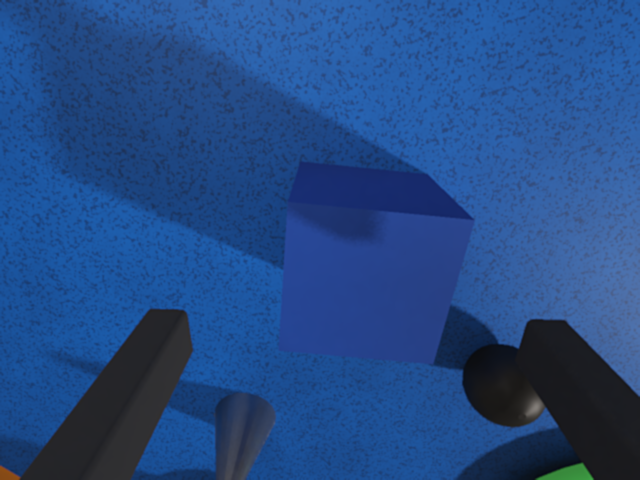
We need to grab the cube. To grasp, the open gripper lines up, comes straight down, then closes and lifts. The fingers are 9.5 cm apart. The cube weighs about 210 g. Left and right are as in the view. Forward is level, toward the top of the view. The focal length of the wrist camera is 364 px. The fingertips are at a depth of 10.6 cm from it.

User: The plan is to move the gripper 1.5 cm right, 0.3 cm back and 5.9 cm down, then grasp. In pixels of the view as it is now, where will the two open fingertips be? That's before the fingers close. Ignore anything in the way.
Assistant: [271, 251] and [485, 256]

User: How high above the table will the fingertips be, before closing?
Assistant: 2.9 cm

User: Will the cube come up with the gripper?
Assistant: Yes.
